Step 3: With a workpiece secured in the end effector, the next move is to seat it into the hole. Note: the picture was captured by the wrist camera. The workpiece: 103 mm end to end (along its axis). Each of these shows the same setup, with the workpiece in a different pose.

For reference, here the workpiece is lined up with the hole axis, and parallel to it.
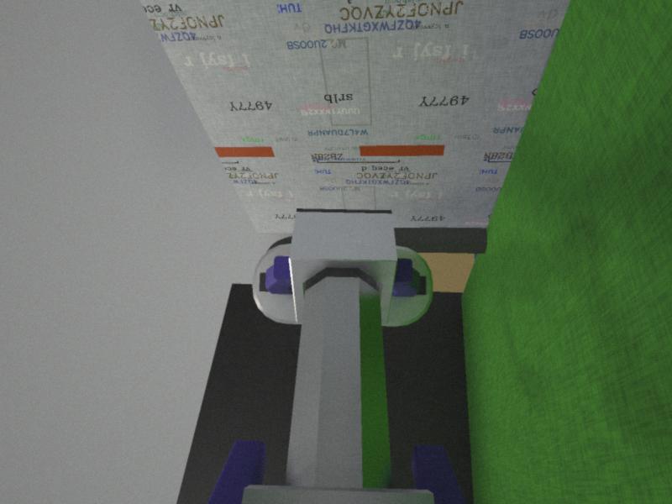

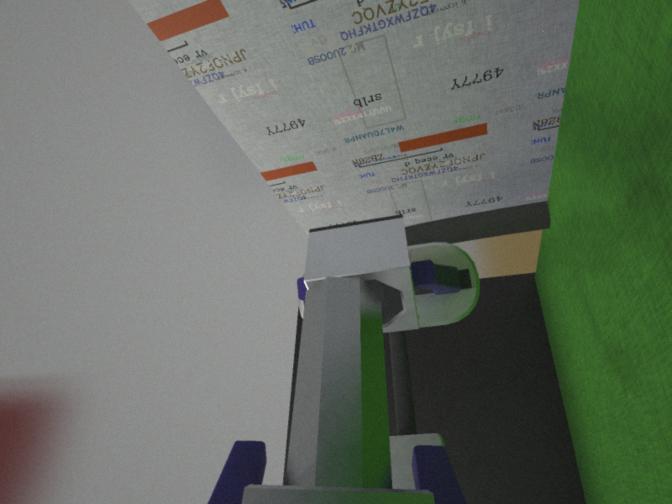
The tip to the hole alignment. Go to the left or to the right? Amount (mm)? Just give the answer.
right, 8.9 mm

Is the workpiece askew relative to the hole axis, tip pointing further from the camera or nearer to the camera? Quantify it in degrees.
0 degrees
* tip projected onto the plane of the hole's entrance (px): (343, 301)

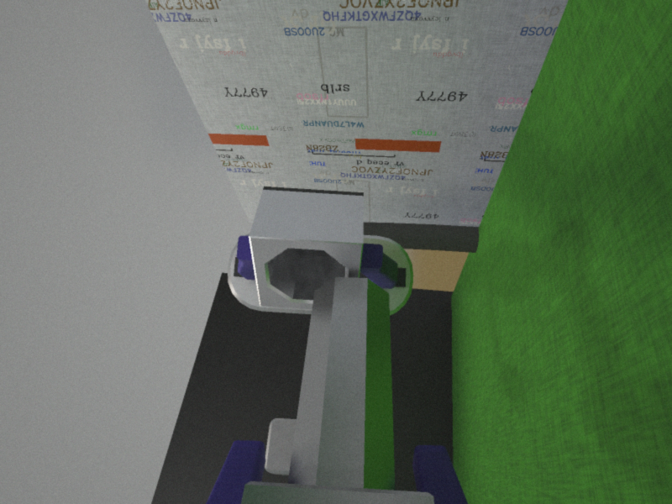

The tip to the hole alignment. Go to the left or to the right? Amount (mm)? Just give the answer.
left, 18.1 mm

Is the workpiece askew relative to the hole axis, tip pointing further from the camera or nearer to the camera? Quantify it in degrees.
further, 1 degree
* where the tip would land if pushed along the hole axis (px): (351, 297)

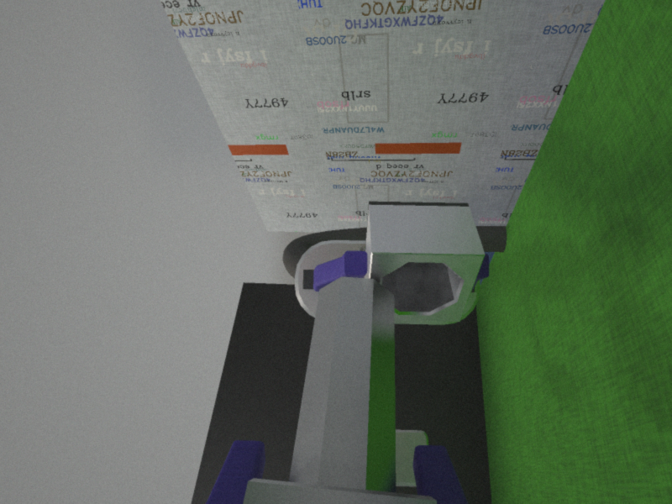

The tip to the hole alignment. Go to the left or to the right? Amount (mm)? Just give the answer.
right, 25.0 mm

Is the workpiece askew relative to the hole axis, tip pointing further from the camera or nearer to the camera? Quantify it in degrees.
further, 1 degree
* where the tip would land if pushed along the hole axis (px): (356, 299)
